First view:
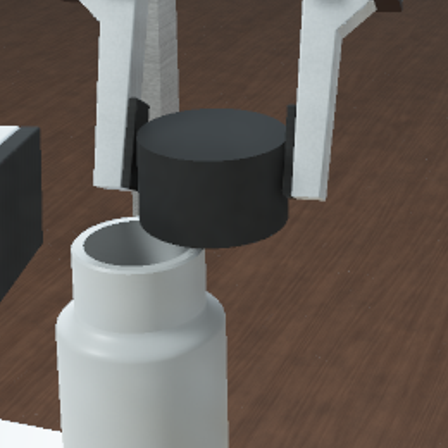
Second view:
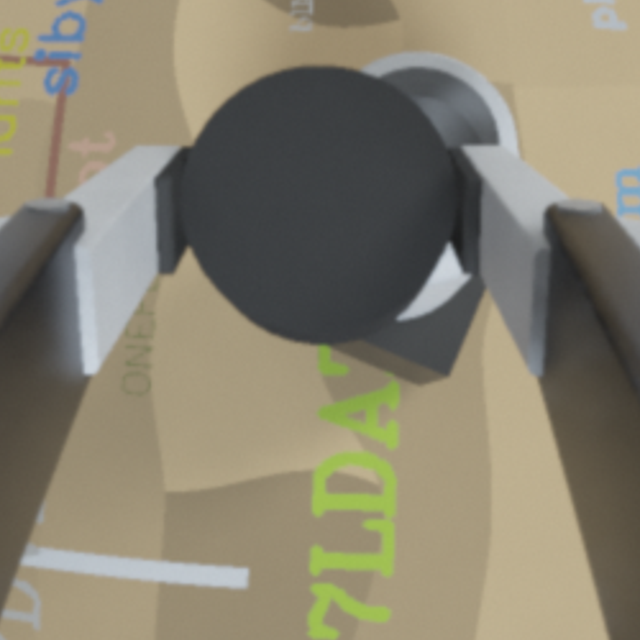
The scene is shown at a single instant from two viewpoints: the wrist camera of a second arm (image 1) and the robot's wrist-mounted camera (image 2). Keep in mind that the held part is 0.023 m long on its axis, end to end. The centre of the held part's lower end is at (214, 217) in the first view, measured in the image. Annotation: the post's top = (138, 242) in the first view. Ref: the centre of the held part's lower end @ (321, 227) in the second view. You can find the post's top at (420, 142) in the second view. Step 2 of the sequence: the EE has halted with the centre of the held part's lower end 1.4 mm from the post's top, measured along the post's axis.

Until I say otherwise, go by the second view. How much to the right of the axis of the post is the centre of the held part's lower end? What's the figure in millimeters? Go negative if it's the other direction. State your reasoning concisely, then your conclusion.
Leading end at (321, 227), post at (420, 142)
Gap along the axis ≈ 1.4 mm
Pushed straight on, it lands at (321, 228)
Its miss has a component of 99.2 px to the left
Scale that way ≈ 6.16 px/mm
Offset = 99.2 / 6.16 = 16.1 mm
Answer: -16.1

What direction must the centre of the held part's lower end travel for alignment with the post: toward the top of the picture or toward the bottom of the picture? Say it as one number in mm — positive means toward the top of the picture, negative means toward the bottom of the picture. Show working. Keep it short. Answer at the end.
Leading end at (321, 227), post at (420, 142)
Gap along the axis ≈ 1.4 mm
Pushed straight on, it lands at (321, 228)
Its miss has a component of 85.6 px toward the bottom of the picture
Scale that way ≈ 5.99 px/mm
Offset = 85.6 / 5.99 = 14.3 mm
Answer: 14.3

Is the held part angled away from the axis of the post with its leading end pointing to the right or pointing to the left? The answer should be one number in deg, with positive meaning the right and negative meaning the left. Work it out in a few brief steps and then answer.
Leading end at (321, 227)
20 mm back along its center line: (318, 198)
If it were straight, that would be at (319, 199)
The difference has a component of 1.1 px to the left
At about 7.22 px/mm, that's 1.1 / 7.22 = 0.2 mm
Its back end leans asin(0.2 / 20) = 1° that way, so its leading end points to the right
Answer: 1
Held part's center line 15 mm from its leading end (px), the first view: (213, 161)
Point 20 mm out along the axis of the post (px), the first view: (135, 166)
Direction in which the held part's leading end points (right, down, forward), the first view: [0.00, 0.96, 0.28]
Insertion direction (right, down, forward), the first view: [0.00, 0.96, 0.27]
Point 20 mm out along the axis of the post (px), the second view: (431, 104)
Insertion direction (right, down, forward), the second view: [0.00, 0.34, 0.94]
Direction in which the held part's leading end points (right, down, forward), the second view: [0.01, 0.34, 0.94]
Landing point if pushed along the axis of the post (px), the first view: (214, 222)
